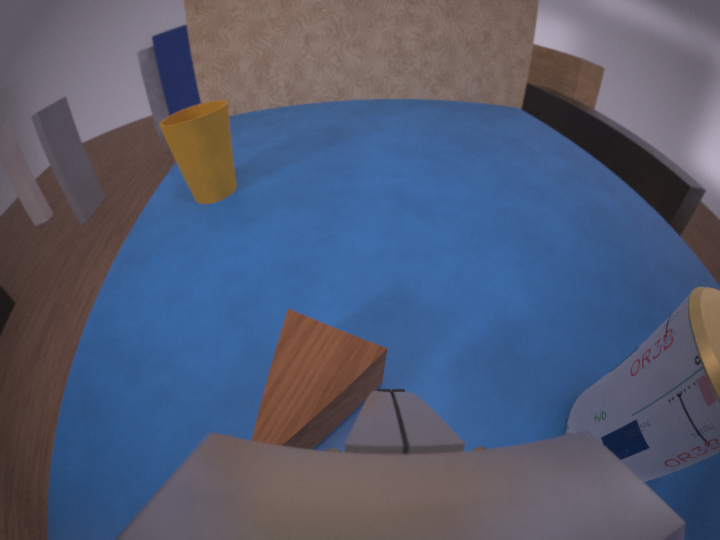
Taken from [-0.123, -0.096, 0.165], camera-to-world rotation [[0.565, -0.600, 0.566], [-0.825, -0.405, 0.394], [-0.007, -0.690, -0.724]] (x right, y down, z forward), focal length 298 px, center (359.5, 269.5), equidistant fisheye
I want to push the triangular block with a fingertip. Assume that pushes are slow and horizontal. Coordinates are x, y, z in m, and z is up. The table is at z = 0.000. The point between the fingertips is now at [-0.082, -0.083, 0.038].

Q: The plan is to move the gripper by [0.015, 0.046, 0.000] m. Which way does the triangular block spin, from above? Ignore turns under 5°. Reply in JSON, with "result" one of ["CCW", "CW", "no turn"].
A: {"result": "CCW"}

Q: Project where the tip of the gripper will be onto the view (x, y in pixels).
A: [326, 329]
